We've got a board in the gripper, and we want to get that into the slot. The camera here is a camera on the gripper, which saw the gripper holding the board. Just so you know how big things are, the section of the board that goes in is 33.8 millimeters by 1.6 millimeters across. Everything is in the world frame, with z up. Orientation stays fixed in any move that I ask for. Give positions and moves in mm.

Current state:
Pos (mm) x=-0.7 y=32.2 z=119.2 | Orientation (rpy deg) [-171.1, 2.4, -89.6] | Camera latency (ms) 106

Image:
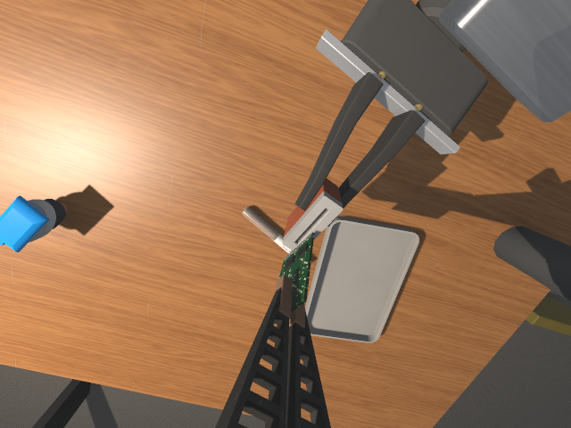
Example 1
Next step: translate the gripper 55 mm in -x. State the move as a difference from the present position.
x=-55.0 y=0.0 z=0.0
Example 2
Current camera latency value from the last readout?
106 ms
